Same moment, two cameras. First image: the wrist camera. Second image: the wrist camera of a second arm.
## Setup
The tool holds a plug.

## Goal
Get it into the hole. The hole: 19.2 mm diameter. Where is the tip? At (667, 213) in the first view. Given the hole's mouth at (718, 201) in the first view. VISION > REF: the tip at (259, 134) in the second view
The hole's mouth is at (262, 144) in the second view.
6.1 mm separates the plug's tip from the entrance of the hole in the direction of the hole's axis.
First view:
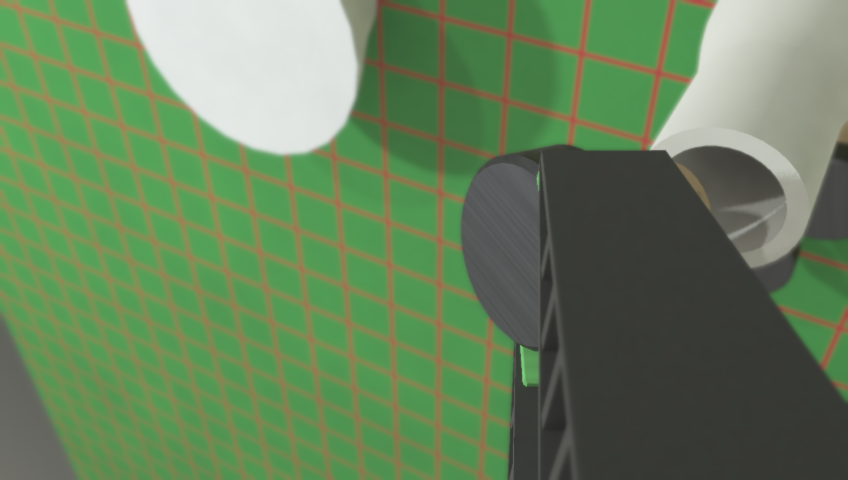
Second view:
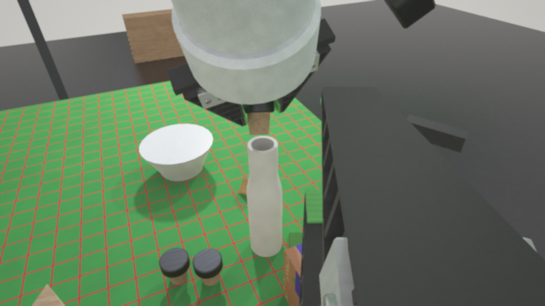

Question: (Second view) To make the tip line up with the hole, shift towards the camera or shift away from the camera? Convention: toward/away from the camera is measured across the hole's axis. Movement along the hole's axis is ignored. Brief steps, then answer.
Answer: The second view: tip at (259, 134), hole at (262, 144)
The first view: tip at (667, 213), hole at (718, 201)
Let g be the gap along the axis, d the offset away from the second view's camera, and s the offset to the right in the second view
s ≈ -2.3 mm
In the second view it looks 8.0 mm out along the axis: 0.83 g + 0.56 d = 8.0
In the first view it looks -5.7 mm across the axis (right is positive): -0.97 d + 0.23 s = -5.7
Solving: g = 6.0 mm, d = 5.3 mm
Answer: Towards

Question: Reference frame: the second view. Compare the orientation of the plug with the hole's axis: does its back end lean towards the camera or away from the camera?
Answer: Away

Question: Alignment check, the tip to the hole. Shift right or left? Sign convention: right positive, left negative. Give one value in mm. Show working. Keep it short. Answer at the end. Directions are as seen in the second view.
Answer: Tip at (259, 134), hole at (262, 144)
Gap along the axis ≈ 6.1 mm
Pushed straight in, it lands at (259, 140)
Its miss has a component of 2.8 px left
Scale that way ≈ 1.2 px/mm
Offset = 2.8 / 1.2 = 2.3 mm
Answer: 2.3

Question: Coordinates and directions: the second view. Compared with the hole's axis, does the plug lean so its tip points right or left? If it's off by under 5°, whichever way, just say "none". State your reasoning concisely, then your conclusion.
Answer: Tip at (259, 134)
20 mm back along its center line: (258, 110)
If it were straight, that would be at (258, 113)
The difference has a component of 0.1 px left
At about 1.24 px/mm, that's 0.1 / 1.24 = 0.1 mm
Its back end leans asin(0.1 / 20) = 0° that way
Answer: none

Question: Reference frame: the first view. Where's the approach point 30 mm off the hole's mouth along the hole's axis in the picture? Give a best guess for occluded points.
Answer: (655, 332)

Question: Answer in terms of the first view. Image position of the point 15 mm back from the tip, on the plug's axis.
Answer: (591, 234)

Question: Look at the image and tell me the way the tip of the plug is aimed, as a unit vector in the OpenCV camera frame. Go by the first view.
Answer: [0.84, -0.21, 0.51]

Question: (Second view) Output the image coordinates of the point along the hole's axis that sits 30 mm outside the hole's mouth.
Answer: (261, 112)

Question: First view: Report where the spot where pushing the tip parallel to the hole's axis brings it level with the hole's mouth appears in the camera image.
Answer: (679, 191)
